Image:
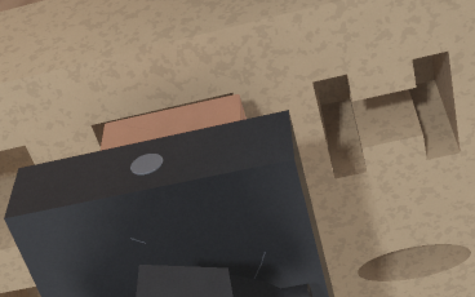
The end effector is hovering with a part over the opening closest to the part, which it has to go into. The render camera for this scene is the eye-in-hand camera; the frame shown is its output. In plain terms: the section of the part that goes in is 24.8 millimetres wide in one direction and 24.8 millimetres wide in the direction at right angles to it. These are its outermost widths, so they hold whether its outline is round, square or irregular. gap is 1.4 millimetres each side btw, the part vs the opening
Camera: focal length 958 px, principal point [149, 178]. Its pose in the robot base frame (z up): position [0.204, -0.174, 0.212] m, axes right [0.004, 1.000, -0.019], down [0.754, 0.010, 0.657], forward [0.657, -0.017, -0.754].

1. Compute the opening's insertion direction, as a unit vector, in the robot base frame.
[0.00, 0.00, -1.00]
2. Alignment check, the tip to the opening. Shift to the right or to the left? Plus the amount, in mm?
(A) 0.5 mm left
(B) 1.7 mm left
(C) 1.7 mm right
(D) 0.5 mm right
B
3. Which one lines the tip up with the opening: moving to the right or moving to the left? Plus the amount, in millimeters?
Left, 1.7 mm
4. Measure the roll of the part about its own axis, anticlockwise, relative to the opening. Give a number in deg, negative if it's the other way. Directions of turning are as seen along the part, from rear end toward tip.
0
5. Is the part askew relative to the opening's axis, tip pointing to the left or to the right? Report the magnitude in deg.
Right, 2°
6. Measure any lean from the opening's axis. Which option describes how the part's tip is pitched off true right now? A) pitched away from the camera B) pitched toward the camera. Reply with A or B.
A
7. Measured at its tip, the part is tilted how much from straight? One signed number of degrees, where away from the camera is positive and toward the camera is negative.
+5°
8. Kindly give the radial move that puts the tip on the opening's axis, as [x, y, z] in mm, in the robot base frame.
[6.7, -1.5, 0.0]
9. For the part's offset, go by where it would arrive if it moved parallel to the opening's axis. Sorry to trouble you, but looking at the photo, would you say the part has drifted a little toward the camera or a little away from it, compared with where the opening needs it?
toward
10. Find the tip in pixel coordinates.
[189, 161]
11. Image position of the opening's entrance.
[180, 163]
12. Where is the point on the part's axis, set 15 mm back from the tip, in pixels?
[187, 210]
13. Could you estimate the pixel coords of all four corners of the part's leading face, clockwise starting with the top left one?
[109, 122], [236, 94], [265, 198], [146, 221]
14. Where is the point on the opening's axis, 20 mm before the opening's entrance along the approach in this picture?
[181, 235]
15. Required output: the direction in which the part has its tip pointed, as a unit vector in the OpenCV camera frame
[0.06, -0.58, 0.81]
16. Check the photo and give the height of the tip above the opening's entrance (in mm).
7.2 mm
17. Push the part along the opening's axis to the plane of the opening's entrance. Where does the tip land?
[188, 136]
